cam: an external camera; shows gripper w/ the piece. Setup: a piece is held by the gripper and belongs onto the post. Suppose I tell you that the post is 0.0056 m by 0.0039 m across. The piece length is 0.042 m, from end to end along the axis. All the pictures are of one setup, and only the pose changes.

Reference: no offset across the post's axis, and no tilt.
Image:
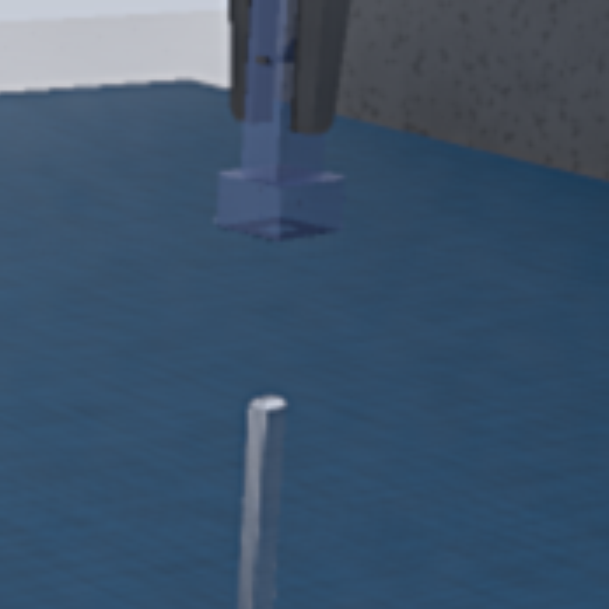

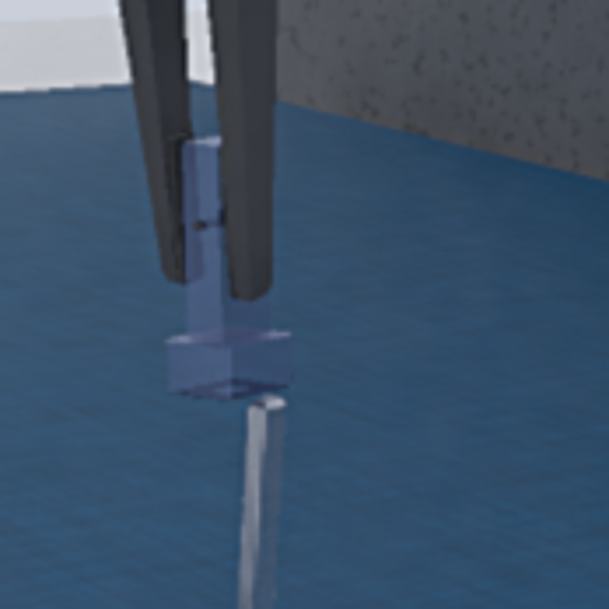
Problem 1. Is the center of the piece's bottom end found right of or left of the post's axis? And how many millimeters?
6.3 mm left
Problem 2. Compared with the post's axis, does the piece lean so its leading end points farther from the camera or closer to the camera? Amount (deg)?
4° closer
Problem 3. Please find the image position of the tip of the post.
(268, 399)

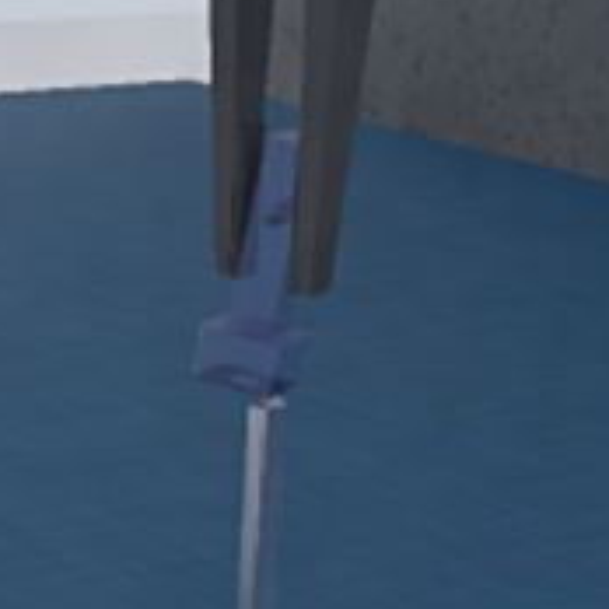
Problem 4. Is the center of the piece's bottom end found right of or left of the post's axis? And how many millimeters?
3.9 mm left
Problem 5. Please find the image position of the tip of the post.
(268, 399)

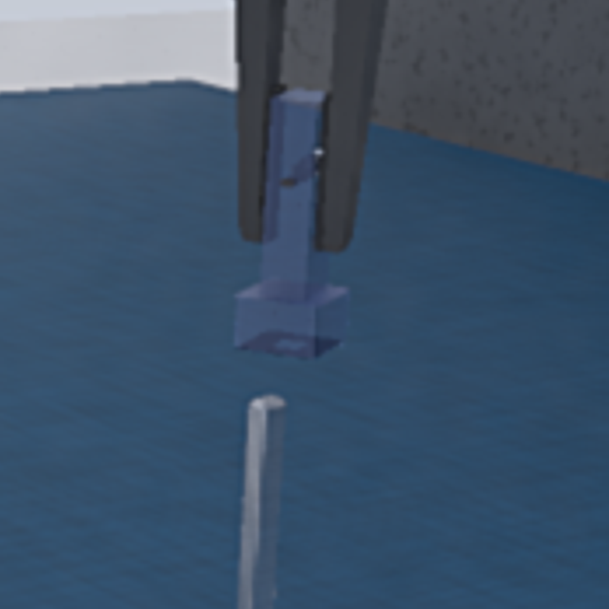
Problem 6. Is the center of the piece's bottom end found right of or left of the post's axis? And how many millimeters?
3.1 mm right
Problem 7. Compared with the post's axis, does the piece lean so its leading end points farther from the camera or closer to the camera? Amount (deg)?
0°
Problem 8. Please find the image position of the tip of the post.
(268, 399)

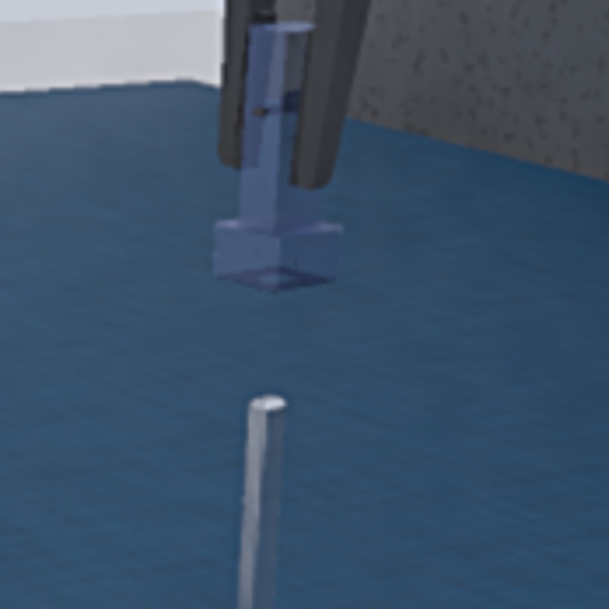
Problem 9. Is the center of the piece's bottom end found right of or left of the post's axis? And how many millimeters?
0.1 mm right
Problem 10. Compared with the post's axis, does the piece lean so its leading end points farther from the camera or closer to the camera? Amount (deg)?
0°
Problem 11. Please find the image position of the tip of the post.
(268, 399)

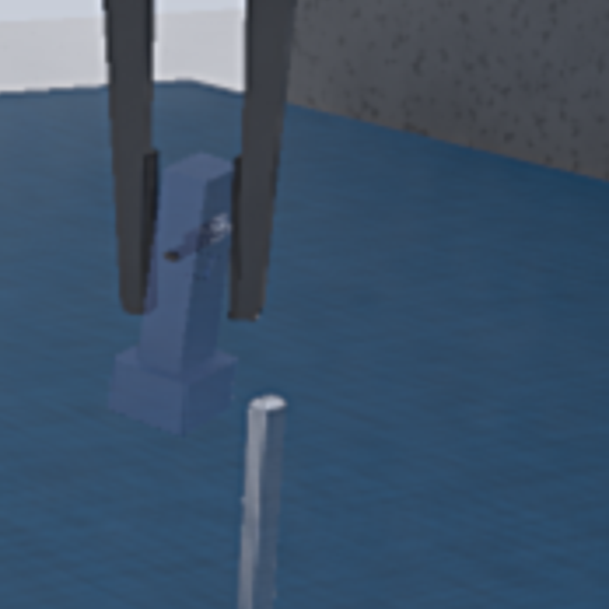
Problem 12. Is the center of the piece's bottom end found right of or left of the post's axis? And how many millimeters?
16.1 mm left
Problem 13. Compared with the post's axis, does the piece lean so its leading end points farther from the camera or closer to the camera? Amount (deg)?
9° farther
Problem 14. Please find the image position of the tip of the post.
(268, 399)

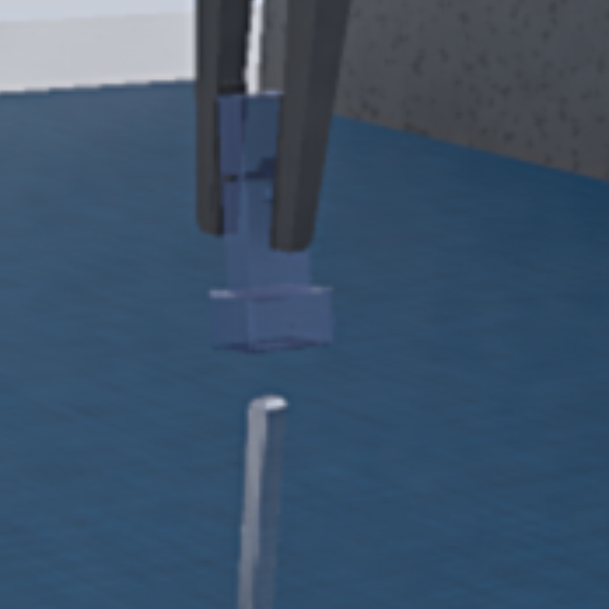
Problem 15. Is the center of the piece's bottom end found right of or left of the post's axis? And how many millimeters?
0.1 mm right
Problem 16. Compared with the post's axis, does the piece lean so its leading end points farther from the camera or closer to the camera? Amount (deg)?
6° closer
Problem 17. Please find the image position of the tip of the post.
(268, 399)
